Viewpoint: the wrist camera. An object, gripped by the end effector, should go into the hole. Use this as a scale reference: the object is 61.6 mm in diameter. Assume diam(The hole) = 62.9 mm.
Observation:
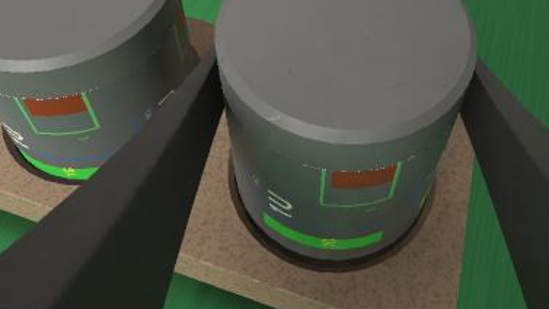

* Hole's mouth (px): (332, 160)
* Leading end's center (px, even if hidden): (332, 159)
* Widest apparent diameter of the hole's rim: 197 px
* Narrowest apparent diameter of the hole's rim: 185 px
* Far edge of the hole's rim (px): (341, 79)
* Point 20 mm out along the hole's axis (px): (336, 127)
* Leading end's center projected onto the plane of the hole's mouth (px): (332, 161)
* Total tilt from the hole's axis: 0.1°
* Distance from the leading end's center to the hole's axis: 0 mm
